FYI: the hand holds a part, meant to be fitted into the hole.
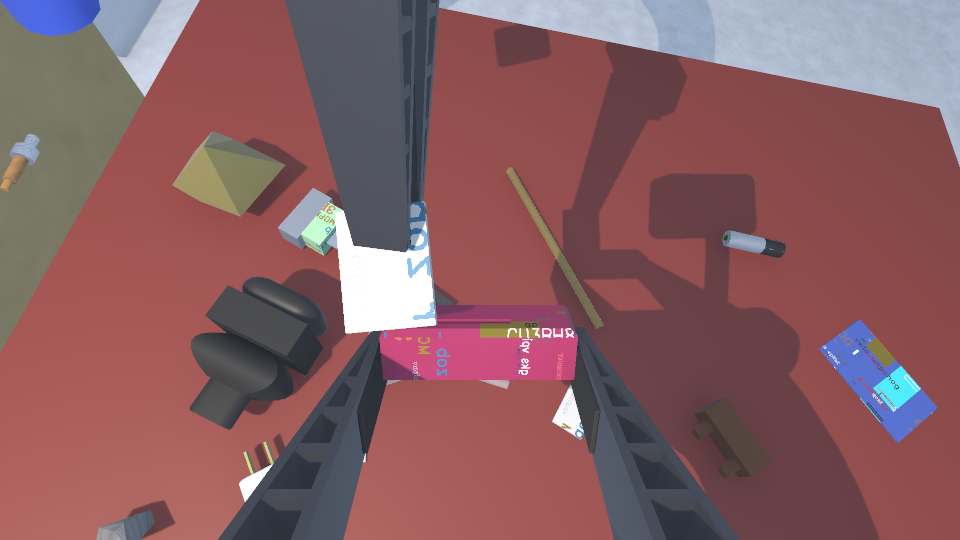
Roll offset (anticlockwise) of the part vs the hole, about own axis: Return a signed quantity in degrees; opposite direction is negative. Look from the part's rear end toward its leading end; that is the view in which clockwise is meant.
-6

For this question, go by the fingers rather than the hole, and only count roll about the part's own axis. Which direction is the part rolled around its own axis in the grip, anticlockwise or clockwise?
anticlockwise

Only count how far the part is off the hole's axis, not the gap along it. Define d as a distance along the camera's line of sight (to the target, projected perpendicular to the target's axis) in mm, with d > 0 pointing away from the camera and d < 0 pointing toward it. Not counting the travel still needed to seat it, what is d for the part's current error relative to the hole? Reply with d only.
-10.4

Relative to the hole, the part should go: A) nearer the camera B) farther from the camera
B

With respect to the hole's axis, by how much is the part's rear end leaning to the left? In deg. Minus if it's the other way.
3

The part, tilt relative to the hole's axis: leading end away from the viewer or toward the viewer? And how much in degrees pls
toward, 26°

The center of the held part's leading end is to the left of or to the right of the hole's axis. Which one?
left

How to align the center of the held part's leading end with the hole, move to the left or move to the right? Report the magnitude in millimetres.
right, 20.8 mm
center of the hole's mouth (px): (468, 321)
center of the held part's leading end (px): (391, 329)
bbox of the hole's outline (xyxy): [425, 319, 511, 323]
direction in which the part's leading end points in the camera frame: [0.10, 0.99, -0.03]
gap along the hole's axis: 4.7 mm
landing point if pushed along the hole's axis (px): (392, 344)
